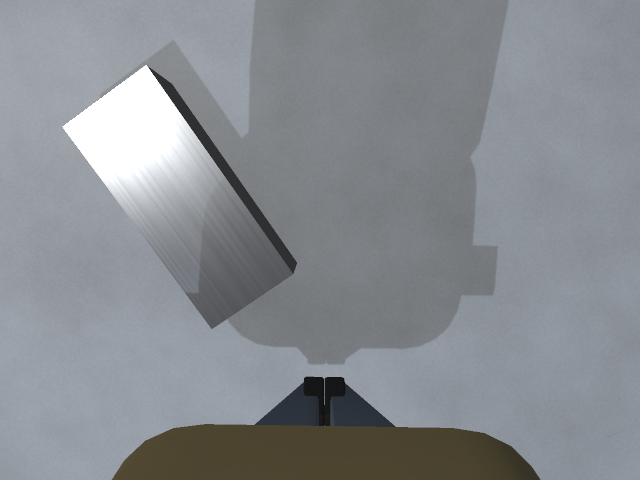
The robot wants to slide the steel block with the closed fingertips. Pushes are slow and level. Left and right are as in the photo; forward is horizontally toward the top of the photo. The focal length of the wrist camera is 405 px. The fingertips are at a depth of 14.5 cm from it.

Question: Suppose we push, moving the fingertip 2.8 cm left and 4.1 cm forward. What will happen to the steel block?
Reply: It slides along with almost no turn.

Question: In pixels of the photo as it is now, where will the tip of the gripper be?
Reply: (242, 274)
